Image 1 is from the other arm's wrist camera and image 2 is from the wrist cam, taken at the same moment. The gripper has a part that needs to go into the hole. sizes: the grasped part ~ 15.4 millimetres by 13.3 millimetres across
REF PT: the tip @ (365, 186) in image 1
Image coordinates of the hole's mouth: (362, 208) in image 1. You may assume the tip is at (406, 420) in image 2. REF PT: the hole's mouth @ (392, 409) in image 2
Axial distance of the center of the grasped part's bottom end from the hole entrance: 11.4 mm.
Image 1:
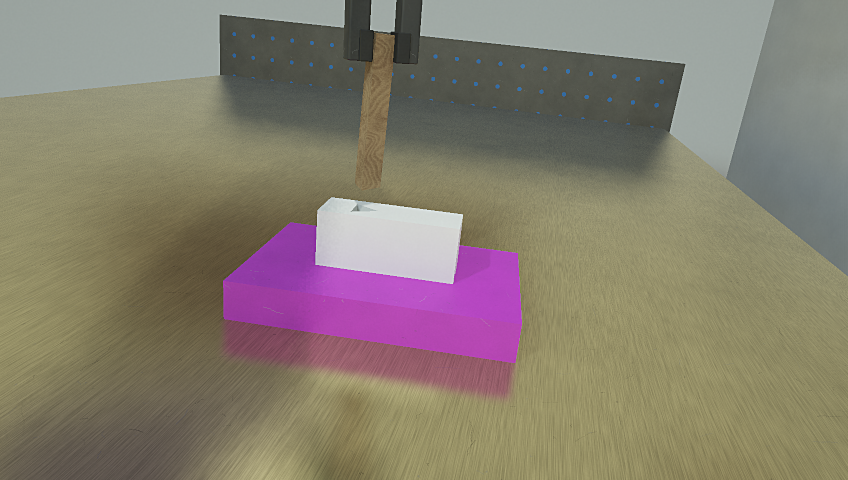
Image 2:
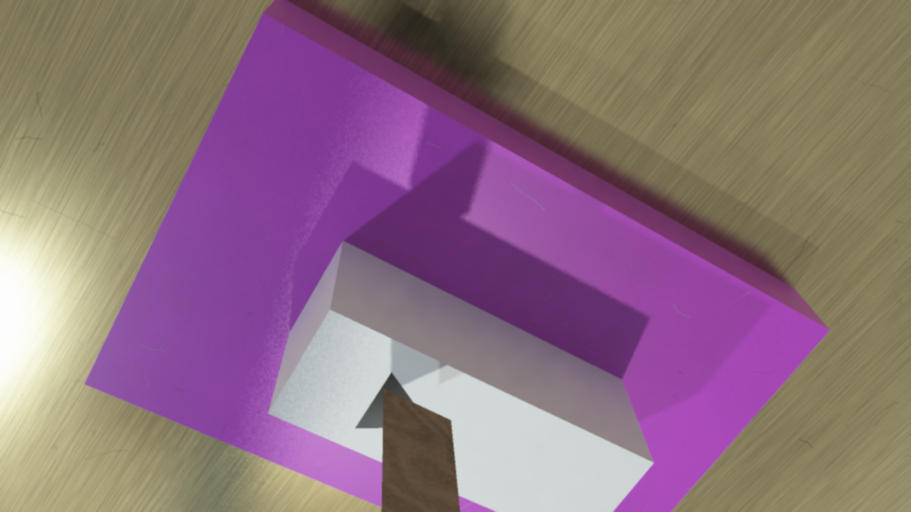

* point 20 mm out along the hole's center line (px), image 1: (364, 174)
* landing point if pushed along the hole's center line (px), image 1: (364, 205)
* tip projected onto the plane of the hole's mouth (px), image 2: (406, 387)
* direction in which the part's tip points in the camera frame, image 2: [-0.07, -0.45, 0.89]
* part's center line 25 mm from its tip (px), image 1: (369, 144)
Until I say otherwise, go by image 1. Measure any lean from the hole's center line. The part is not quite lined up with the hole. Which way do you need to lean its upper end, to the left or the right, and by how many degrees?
To the left, 2°
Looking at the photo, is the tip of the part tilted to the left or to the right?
To the left.
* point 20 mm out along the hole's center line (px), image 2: (389, 472)
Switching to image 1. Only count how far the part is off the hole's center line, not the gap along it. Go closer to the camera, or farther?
Closer.
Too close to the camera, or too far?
Too far.
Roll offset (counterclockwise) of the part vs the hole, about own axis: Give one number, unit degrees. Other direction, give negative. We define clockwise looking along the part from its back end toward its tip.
28
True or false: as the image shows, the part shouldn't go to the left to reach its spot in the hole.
False
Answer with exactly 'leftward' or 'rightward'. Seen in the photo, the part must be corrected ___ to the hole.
leftward
